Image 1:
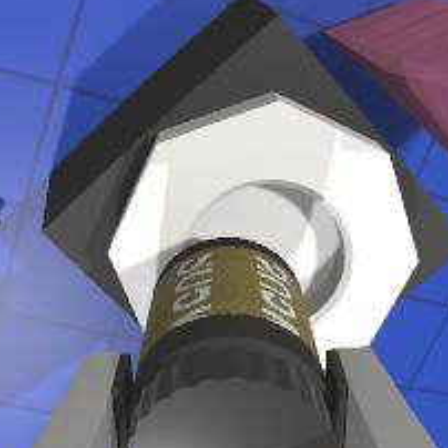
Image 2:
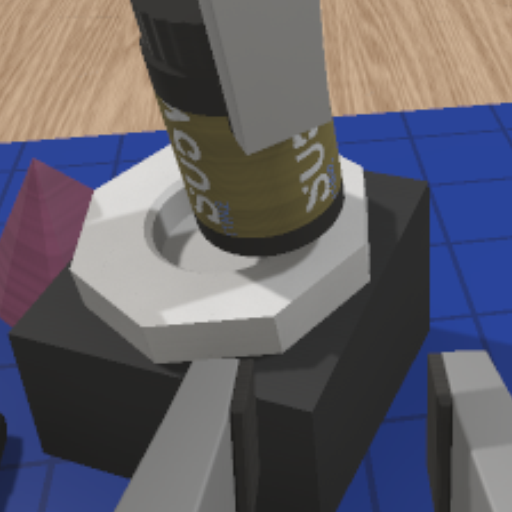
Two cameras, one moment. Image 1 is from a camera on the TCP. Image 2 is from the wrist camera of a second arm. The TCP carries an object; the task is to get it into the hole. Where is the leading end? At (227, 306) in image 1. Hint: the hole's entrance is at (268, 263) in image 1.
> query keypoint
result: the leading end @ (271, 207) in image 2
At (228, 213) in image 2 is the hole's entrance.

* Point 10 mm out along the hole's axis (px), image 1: (271, 277)
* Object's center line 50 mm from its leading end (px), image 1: (230, 399)
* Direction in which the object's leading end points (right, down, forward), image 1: [-0.07, -0.31, 0.95]
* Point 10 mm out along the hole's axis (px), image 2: (221, 187)
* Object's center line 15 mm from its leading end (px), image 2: (262, 168)
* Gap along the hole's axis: 6.4 mm
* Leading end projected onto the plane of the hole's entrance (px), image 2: (275, 223)
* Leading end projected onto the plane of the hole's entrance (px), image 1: (226, 296)
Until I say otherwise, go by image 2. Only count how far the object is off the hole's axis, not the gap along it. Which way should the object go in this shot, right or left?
It should go left.
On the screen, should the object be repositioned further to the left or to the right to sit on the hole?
It should be repositioned further to the left.
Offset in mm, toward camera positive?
9.4 mm
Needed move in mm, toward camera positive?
-9.4 mm
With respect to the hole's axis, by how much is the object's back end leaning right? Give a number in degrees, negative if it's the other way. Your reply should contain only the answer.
-1
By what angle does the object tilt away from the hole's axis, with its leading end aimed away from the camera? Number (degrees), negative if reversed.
3
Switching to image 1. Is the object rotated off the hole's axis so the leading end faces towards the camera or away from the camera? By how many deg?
Away, 2°
